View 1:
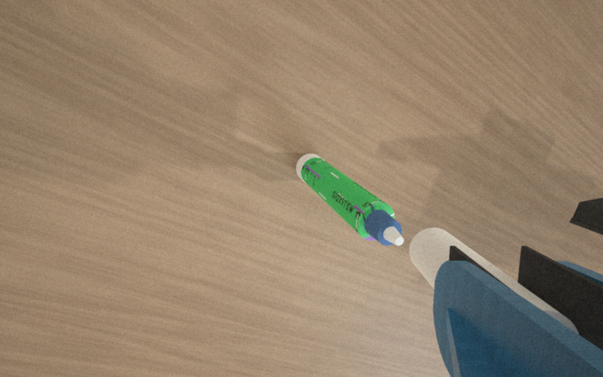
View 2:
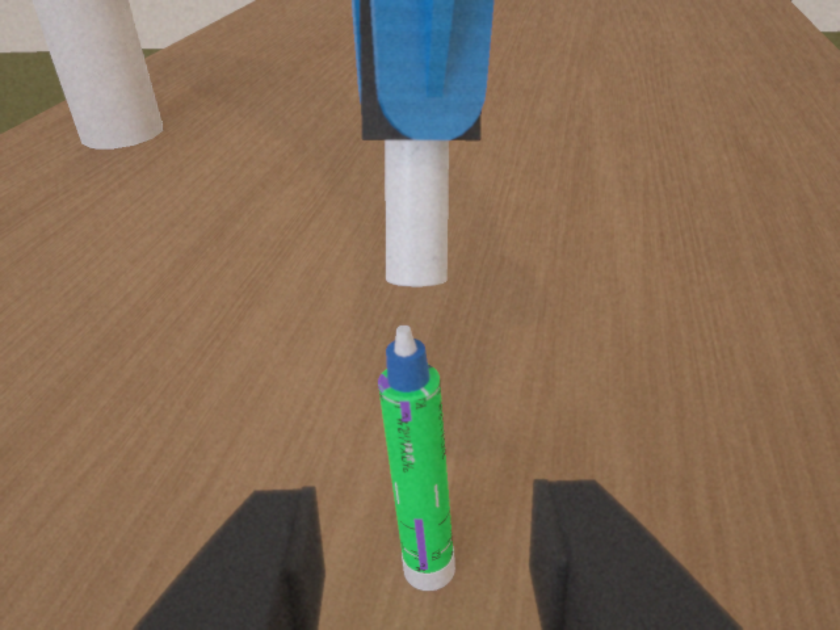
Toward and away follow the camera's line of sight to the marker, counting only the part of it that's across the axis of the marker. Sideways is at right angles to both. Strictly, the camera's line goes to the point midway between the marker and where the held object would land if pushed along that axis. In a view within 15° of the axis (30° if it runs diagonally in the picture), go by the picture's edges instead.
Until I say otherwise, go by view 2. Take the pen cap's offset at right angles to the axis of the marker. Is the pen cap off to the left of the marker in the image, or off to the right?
It's off to the right.
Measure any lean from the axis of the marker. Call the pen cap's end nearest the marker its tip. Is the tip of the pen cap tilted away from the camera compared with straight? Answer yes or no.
no
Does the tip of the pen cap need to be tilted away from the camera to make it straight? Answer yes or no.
yes
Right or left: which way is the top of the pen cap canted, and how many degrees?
Right, 6 degrees
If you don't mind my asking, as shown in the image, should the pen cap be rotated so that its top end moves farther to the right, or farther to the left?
Its top end should move 6° farther to the left.
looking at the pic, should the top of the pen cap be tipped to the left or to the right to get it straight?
left
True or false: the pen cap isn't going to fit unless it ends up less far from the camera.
False
